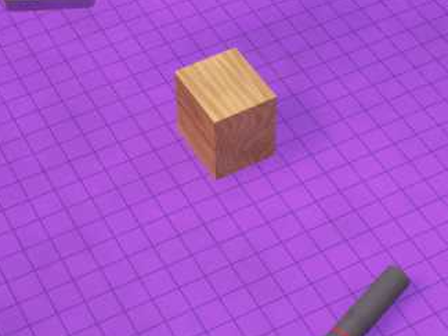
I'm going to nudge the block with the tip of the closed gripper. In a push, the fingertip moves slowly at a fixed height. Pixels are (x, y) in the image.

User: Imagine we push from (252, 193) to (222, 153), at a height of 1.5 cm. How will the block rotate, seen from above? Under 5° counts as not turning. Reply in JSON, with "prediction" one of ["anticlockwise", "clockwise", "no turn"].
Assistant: {"prediction": "clockwise"}

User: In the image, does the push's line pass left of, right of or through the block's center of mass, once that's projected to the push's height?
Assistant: Left of it

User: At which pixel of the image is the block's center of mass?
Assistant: (225, 113)
